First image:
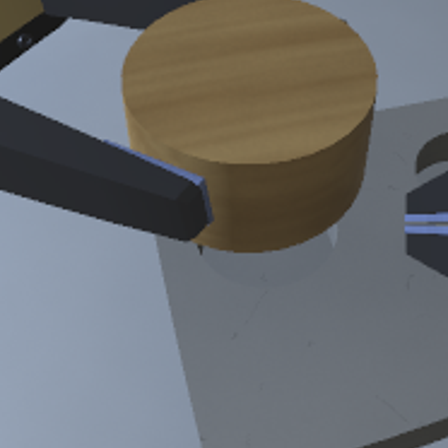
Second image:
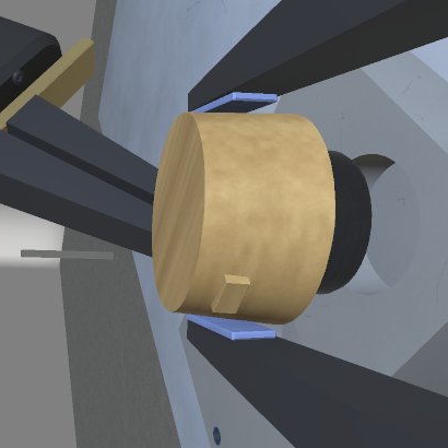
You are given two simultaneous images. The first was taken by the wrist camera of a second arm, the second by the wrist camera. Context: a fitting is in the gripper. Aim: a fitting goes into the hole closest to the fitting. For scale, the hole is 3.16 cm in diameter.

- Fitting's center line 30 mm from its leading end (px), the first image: (249, 81)
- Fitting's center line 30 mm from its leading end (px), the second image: (191, 213)
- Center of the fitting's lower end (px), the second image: (328, 222)
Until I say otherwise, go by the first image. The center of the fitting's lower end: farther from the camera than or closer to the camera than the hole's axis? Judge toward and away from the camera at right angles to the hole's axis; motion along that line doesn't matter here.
Farther
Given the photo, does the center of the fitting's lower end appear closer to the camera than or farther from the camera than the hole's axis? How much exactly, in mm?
Farther, 2 mm
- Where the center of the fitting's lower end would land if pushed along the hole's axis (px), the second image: (375, 224)
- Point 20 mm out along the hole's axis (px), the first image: (263, 164)
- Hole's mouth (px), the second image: (363, 224)
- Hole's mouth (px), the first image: (266, 226)
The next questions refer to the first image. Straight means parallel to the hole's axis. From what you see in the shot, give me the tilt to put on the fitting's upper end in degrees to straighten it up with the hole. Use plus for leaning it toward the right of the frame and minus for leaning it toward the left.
-3°
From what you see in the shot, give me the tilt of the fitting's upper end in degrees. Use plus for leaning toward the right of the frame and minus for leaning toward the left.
3°
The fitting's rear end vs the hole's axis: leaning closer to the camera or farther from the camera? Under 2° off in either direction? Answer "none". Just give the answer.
Closer
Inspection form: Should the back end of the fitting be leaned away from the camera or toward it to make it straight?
The back end should be leaned 4° away from the camera.
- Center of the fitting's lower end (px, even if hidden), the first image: (249, 188)
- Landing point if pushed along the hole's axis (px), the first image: (252, 220)
